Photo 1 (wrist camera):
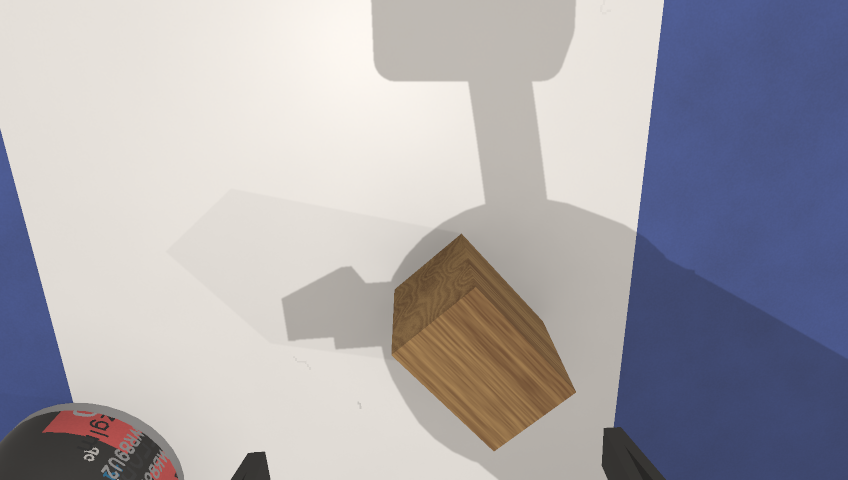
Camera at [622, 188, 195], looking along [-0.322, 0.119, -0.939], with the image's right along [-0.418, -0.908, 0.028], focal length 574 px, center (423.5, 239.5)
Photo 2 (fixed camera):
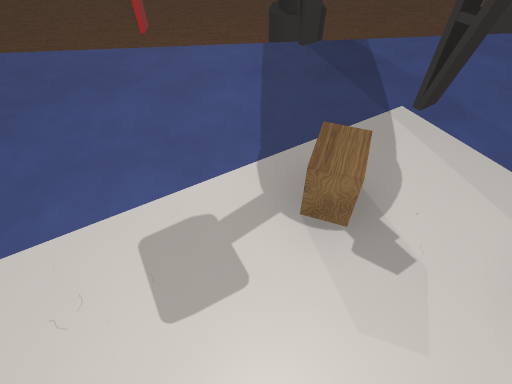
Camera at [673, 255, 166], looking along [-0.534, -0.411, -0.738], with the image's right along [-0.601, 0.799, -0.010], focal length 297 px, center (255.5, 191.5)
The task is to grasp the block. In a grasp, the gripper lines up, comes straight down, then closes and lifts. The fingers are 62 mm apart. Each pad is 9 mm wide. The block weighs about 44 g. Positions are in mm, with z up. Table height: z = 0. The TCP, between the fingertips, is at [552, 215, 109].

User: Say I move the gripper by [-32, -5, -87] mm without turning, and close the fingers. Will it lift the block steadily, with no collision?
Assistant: Yes

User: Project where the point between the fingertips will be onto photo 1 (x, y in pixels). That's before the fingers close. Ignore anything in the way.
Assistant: [476, 342]

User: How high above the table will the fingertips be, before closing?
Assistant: 22 mm

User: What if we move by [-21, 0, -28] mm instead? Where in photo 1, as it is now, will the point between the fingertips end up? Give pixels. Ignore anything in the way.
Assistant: [464, 440]

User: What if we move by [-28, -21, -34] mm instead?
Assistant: [552, 416]

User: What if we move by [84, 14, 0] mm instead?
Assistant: [101, 64]

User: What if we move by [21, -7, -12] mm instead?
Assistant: [421, 321]

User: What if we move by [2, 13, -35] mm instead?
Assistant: [377, 371]

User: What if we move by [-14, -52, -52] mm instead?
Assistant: [626, 289]
